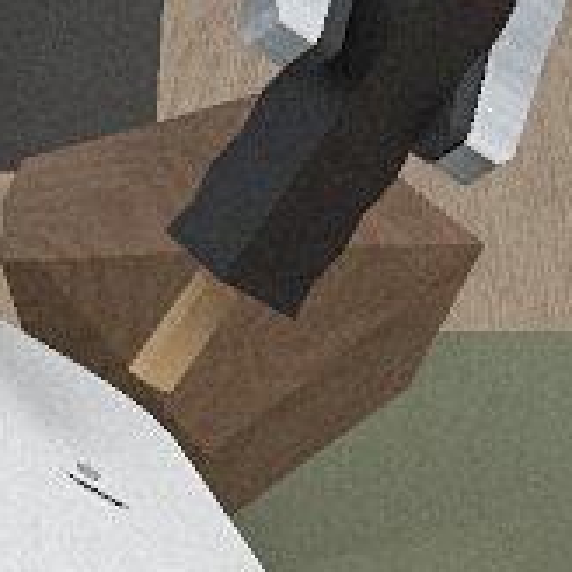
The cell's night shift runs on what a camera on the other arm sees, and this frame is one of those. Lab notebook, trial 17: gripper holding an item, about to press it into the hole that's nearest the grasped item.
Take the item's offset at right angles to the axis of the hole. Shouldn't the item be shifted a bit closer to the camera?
Yes
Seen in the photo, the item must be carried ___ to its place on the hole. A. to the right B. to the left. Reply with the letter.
A
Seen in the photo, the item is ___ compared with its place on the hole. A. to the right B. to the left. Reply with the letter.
B
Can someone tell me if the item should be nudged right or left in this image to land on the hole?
It should be nudged right.
